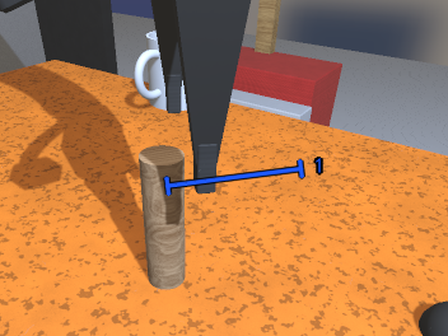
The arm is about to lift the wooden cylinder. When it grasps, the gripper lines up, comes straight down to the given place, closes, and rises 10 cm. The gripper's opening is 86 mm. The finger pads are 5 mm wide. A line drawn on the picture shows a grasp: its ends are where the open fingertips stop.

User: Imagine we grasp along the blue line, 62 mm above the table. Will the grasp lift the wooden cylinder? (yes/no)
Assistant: no
